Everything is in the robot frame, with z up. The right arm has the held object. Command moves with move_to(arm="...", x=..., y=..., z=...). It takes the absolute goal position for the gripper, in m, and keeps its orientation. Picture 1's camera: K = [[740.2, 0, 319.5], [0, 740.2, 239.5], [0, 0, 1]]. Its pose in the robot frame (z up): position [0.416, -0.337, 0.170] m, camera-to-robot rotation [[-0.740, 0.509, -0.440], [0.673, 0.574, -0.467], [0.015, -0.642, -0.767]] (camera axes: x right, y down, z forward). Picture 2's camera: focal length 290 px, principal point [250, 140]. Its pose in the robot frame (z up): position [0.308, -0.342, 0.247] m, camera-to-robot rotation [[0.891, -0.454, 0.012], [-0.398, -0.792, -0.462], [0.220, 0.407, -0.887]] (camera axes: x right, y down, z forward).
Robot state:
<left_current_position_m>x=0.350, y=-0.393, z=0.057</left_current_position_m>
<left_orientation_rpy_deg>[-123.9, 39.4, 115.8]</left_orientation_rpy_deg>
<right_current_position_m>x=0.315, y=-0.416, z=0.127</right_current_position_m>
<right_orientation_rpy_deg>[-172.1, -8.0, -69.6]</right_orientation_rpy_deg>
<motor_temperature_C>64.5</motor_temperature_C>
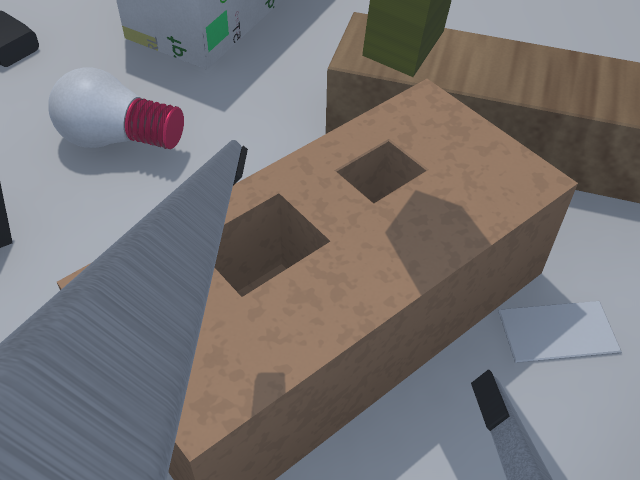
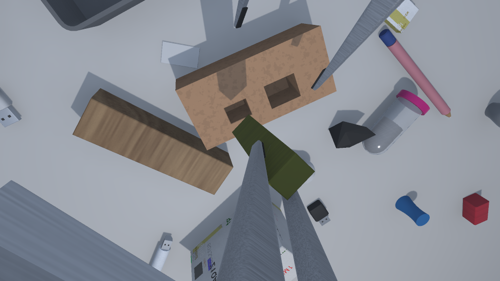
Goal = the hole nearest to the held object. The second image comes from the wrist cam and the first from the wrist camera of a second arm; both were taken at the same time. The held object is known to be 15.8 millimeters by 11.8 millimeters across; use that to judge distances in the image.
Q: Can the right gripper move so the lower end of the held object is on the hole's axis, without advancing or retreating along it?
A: move_to(arm="right", x=0.316, y=-0.417, z=0.127)
